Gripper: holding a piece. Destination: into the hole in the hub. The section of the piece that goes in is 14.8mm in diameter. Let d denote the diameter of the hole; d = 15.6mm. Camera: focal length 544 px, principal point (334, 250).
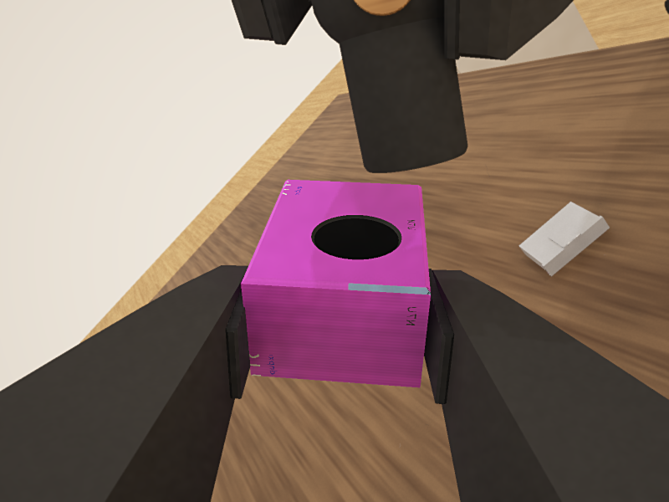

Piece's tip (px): (415, 160)
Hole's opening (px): (356, 235)
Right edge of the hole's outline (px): (398, 237)
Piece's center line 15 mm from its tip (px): (396, 50)
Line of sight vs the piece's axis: 81.0°
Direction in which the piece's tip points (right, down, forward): [0.21, 0.93, 0.28]
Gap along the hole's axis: 20 mm
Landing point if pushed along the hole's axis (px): (405, 279)

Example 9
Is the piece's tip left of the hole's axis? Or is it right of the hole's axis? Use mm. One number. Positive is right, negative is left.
9

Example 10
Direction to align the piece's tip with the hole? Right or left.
Left

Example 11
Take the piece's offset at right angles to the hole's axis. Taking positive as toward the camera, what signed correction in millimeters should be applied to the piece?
-14 mm

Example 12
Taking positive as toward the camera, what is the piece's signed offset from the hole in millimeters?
+14 mm

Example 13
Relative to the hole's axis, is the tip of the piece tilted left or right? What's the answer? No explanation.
Right

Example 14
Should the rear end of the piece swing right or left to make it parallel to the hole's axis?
Right

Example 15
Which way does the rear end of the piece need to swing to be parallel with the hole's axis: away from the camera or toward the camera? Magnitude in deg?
13.1° toward

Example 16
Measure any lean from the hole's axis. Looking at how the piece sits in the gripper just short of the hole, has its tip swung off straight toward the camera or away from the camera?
Its tip has swung 13.1° toward the camera.
